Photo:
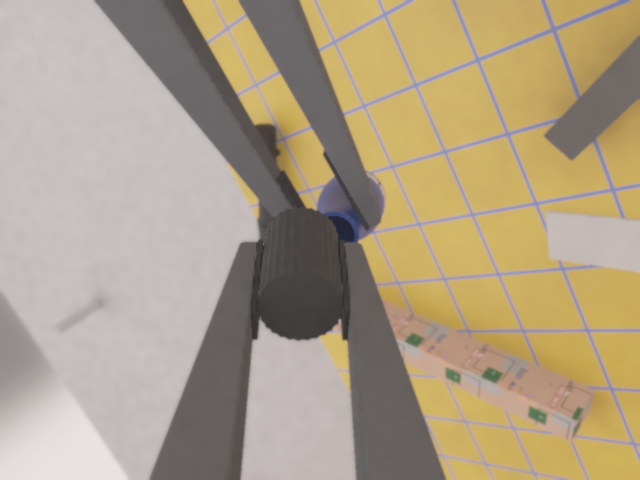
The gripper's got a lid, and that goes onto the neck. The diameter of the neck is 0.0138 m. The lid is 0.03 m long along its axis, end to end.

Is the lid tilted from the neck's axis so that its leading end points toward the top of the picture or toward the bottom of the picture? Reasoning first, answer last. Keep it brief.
Leading end at [301, 239]
30 mm back along its center line: [300, 307]
If it were straight, that would be at [277, 269]
The difference has a component of 39.8 px toward the bottom of the picture
At about 4.26 px/mm, that's 39.8 / 4.26 = 9.3 mm
Its back end leans asin(9.3 / 30) = 18° that way, so its leading end points toward the top of the picture
=> Up
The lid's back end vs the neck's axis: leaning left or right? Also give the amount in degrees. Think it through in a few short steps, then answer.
Leading end at [301, 239]
30 mm back along its center line: [300, 307]
If it were straight, that would be at [277, 269]
The difference has a component of 20.5 px right
At about 4.38 px/mm, that's 20.5 / 4.38 = 4.7 mm
Its back end leans asin(4.7 / 30) = 9° that way, so its leading end points left
=> Right, 9°
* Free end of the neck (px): [334, 235]
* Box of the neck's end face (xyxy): [310, 211, 358, 258]
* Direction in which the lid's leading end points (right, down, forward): [-0.02, -0.52, 0.86]
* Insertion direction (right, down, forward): [0.14, -0.22, 0.96]
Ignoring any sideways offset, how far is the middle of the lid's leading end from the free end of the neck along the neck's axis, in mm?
Can't tell exactly from nearly end-on: roughly 0 to 16 mm. A side view would help.
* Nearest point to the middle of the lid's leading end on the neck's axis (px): [330, 242]
